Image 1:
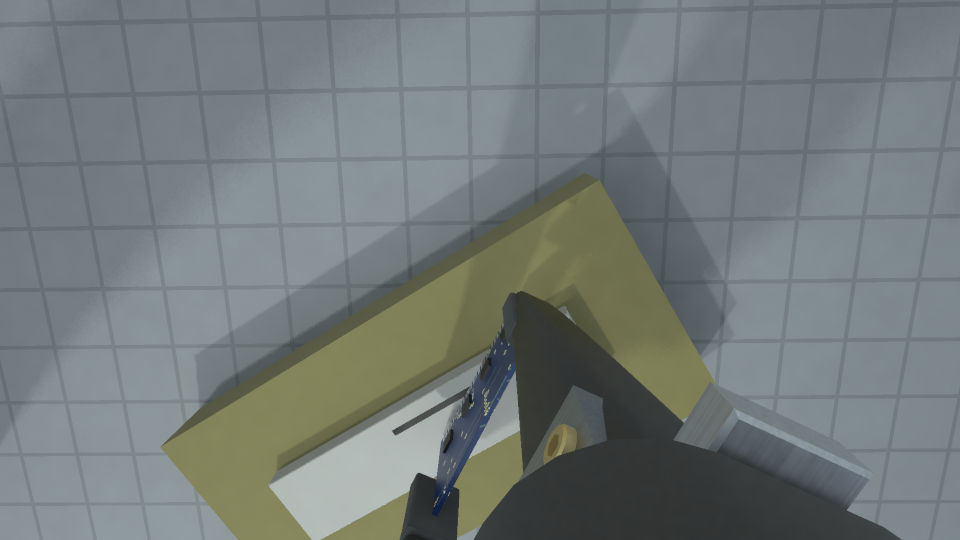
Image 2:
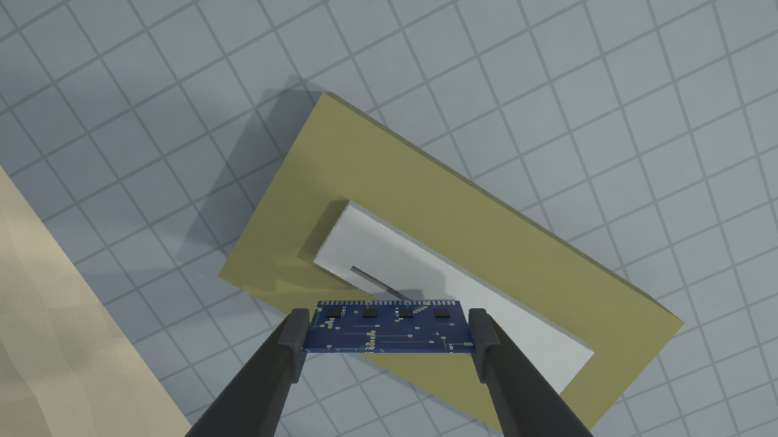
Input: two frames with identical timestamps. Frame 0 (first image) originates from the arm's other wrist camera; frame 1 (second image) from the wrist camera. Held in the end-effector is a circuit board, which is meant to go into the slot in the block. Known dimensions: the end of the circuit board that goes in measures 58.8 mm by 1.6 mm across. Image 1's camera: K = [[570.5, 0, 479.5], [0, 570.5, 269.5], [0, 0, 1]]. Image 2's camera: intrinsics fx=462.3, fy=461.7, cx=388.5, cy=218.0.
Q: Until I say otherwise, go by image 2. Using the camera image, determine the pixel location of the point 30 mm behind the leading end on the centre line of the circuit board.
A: (389, 338)
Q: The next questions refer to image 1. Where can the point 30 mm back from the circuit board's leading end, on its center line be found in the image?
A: (479, 416)
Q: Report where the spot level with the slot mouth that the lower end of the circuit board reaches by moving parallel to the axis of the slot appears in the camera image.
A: (479, 370)
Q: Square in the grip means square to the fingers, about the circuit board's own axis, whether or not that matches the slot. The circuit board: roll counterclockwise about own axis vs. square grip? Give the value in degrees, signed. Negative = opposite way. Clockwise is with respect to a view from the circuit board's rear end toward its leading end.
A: 0
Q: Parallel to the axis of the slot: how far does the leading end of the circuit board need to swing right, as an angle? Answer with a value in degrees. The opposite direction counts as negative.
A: 1
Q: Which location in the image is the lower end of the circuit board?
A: (479, 372)
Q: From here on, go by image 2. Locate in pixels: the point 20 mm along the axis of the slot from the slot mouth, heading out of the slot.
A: (414, 326)
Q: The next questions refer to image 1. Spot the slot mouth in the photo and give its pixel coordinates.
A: (464, 392)
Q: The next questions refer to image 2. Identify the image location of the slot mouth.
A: (411, 302)
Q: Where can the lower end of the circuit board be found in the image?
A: (389, 302)
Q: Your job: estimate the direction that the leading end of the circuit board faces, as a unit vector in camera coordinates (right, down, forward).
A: [0.00, -0.25, 0.97]
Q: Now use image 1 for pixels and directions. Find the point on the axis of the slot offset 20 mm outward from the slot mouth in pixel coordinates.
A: (461, 421)
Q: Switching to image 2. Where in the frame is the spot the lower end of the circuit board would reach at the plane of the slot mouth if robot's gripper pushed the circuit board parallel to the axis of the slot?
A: (388, 300)
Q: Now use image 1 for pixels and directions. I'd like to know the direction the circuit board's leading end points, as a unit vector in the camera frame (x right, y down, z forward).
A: [0.00, -0.25, 0.97]
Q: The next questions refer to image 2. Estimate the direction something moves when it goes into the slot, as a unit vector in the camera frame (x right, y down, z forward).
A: [0.00, -0.27, 0.96]
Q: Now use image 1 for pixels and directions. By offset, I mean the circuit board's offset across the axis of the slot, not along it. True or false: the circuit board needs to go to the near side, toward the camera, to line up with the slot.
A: False
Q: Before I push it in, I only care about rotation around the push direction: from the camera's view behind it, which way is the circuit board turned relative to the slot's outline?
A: Counterclockwise
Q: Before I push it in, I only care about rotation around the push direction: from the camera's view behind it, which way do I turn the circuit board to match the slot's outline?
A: Clockwise
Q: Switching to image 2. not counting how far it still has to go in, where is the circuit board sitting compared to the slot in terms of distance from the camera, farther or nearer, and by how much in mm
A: nearer, 1.6 mm
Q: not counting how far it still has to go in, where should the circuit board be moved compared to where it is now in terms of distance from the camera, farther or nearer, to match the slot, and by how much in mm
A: farther, 1.6 mm
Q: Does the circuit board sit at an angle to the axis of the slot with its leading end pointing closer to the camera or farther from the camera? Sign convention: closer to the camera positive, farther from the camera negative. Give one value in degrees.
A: -1
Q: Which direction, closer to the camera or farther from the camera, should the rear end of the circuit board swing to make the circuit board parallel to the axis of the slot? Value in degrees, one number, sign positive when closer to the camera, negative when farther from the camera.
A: -1
